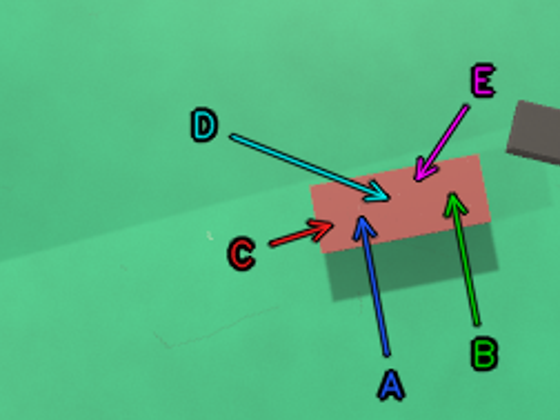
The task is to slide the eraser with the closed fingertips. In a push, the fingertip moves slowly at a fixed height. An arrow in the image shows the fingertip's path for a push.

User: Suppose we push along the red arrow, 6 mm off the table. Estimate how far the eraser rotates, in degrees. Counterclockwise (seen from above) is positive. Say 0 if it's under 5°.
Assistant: 0

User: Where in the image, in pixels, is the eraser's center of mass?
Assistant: (400, 204)

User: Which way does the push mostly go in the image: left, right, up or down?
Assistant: right

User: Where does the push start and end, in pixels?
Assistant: From (271, 244) to (329, 225)
